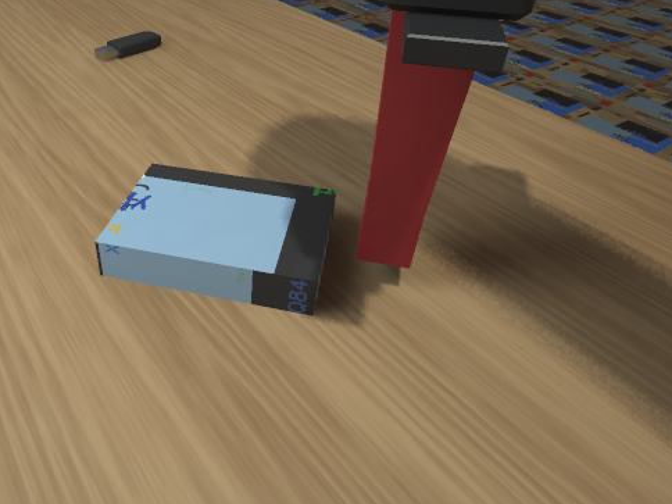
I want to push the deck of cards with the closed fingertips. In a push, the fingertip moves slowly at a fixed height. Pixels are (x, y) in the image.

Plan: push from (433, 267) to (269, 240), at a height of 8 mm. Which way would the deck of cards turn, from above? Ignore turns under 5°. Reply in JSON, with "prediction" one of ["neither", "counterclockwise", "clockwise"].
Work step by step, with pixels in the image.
In the image, it goes mostly left.
The center of mass is at (223, 231).
The push's line passes through the center of mass.
Pushing left, through the center of mass, slides it with almost no turn.
Answer: {"prediction": "neither"}
